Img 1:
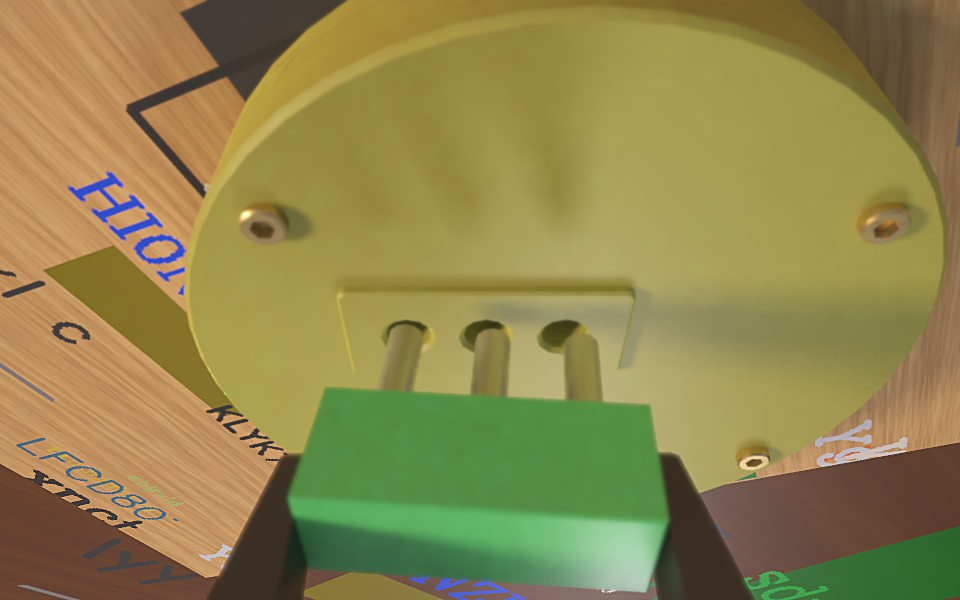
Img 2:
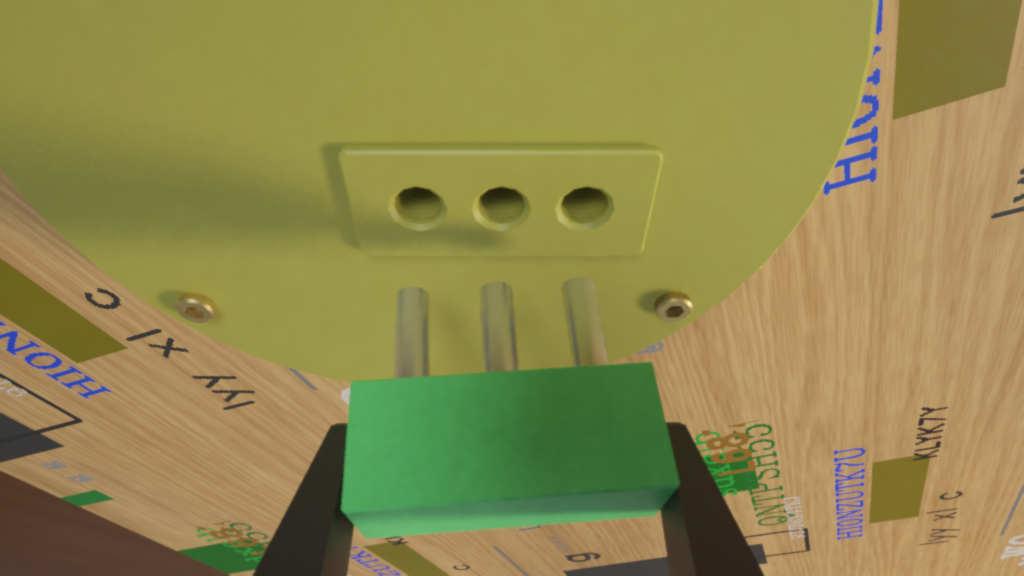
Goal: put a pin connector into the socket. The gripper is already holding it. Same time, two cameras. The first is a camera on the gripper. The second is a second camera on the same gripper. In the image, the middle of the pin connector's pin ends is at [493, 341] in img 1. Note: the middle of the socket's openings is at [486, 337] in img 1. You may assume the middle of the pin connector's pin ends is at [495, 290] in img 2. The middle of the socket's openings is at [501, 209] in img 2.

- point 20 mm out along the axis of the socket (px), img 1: [487, 451]
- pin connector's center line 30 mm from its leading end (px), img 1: [477, 534]
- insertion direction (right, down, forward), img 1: [-0.01, -0.74, 0.67]
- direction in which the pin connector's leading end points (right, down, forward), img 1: [0.07, -0.63, 0.78]
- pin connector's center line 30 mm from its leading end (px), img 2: [511, 500]
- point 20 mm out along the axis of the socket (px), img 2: [500, 316]
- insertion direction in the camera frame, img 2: [-0.01, -0.74, 0.67]
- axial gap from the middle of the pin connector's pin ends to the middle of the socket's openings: 7.9 mm
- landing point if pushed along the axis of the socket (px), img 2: [496, 252]
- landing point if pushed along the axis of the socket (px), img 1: [492, 299]
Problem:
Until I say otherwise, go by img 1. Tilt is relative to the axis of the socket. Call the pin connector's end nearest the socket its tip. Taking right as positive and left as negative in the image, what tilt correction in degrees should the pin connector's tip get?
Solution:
-4°
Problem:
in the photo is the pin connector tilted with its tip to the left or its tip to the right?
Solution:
right
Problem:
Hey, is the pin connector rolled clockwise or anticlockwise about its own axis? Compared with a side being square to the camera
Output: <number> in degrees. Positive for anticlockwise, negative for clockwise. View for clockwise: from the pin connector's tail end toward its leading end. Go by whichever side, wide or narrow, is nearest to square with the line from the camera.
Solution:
3
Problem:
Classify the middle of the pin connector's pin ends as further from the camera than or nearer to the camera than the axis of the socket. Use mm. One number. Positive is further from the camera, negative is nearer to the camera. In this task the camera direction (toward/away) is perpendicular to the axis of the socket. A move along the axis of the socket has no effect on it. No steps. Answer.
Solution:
-8.7
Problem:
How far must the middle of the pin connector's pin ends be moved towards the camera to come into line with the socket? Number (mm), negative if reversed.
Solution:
-8.7
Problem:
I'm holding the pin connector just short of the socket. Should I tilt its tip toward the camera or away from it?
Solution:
Toward the camera.
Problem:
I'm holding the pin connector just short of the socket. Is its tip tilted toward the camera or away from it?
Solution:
Away from the camera.
